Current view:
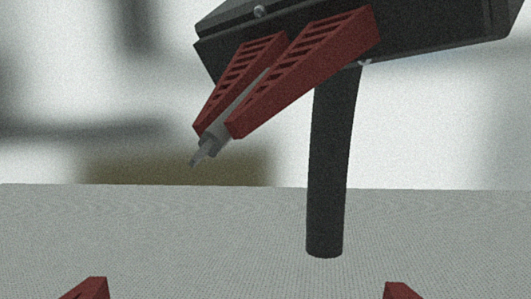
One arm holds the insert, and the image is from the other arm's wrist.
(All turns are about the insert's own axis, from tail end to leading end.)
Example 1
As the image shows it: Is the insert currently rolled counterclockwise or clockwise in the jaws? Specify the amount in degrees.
32 deg counterclockwise

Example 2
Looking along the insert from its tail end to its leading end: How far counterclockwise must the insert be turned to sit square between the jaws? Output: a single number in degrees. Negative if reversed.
32

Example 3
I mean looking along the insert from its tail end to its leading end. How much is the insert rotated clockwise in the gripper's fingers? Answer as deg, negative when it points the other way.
32

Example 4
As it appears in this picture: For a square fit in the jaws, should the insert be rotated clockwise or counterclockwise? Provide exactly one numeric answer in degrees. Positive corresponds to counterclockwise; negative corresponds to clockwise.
-32
